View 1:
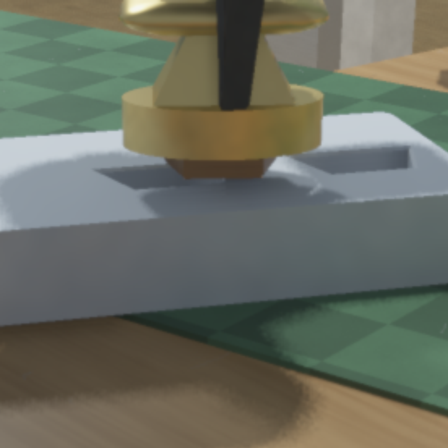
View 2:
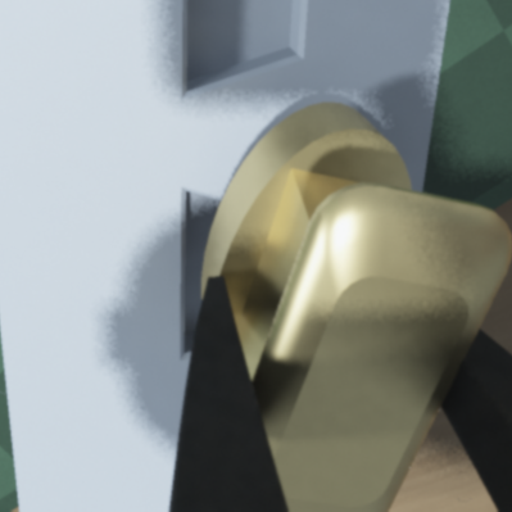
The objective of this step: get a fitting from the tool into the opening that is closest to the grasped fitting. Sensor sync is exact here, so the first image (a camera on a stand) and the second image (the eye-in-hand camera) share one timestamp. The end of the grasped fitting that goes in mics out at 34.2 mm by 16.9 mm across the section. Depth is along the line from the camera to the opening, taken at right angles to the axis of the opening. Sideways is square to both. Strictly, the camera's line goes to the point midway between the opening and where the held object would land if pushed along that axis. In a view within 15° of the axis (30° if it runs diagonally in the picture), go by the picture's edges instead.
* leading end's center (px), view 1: (221, 169)
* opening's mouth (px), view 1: (169, 175)
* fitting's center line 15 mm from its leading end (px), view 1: (222, 120)
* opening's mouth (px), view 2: (234, 277)
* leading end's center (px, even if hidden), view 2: (280, 225)
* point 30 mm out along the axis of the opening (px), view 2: (259, 367)
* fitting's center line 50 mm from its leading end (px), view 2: (361, 395)
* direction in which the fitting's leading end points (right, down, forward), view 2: [-0.04, -0.38, 0.92]
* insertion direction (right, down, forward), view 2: [-0.03, -0.37, 0.93]
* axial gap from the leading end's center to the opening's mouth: 0.0030 m
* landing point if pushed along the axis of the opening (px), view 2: (277, 218)
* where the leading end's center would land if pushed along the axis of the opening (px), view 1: (221, 179)

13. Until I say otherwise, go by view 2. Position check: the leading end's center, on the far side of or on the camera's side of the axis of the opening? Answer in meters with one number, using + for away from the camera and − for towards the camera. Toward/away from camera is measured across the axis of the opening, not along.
-0.0099

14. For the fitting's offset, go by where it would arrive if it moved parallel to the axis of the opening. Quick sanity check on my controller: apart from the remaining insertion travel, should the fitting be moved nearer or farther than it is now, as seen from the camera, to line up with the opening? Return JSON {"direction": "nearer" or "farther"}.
{"direction": "farther"}

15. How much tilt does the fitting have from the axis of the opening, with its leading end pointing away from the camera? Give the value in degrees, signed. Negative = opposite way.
-1

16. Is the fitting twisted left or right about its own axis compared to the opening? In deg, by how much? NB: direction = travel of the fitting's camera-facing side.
right, 14°

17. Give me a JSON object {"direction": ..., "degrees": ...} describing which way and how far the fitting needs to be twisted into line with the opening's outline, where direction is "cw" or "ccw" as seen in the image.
{"direction": "ccw", "degrees": 14}
